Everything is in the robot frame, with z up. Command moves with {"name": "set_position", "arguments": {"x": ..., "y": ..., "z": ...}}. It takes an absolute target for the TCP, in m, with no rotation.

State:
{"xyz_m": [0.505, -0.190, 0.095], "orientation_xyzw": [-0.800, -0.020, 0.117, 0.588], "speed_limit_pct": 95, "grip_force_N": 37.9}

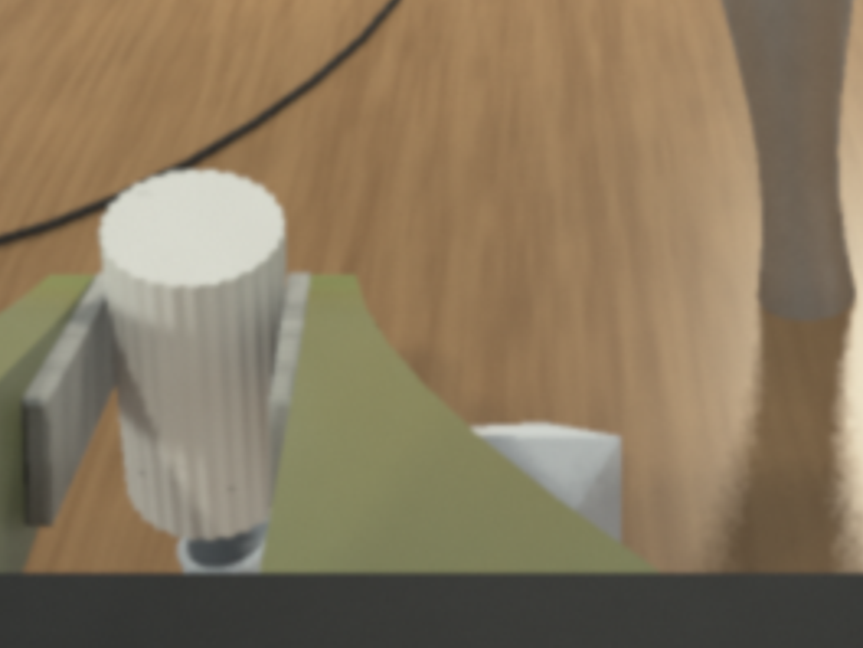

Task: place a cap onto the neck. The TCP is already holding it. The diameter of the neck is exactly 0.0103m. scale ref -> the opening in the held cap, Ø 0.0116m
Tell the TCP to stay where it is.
{"name": "set_position", "arguments": {"x": 0.505, "y": -0.190, "z": 0.095}}
